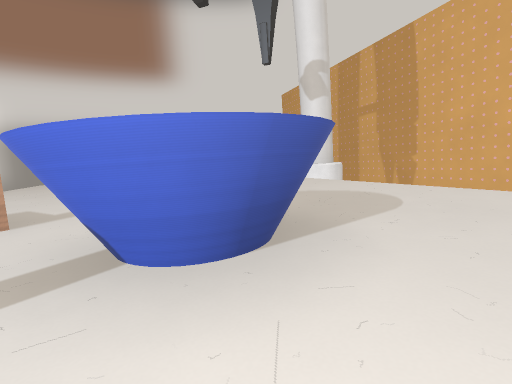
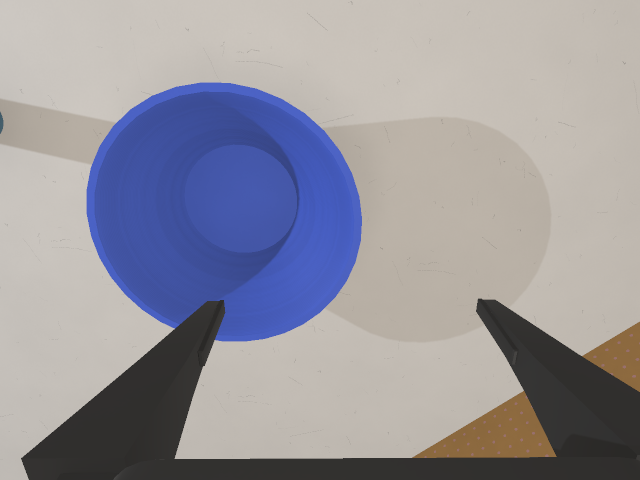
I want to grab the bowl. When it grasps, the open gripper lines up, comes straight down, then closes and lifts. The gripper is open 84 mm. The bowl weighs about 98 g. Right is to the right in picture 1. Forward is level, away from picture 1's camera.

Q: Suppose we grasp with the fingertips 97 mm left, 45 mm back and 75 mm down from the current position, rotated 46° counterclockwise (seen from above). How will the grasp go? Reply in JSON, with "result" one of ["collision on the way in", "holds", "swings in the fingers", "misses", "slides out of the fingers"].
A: {"result": "collision on the way in"}
